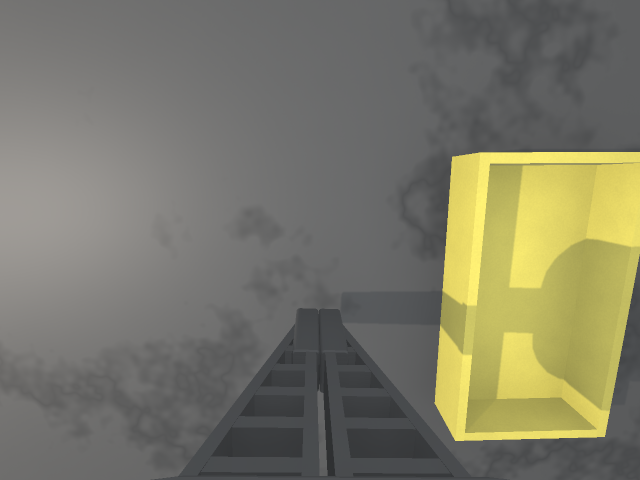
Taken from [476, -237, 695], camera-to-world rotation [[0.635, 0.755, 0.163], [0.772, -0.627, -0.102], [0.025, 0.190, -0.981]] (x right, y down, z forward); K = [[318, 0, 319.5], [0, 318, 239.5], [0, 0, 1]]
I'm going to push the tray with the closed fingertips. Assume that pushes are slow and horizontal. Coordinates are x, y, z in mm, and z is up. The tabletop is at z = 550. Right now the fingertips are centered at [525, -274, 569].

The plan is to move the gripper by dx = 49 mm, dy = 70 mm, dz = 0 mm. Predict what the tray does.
It slides along with almost no turn.

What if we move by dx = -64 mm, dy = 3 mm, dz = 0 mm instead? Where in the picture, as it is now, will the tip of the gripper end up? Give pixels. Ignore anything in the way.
[220, 204]

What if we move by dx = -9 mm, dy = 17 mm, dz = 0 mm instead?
[335, 284]

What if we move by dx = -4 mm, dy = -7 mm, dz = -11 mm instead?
[301, 317]

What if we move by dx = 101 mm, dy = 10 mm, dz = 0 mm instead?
[469, 462]

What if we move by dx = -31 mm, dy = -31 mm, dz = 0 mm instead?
[215, 317]

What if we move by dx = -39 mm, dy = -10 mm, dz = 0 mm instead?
[238, 272]

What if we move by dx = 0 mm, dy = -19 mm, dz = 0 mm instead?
[283, 352]
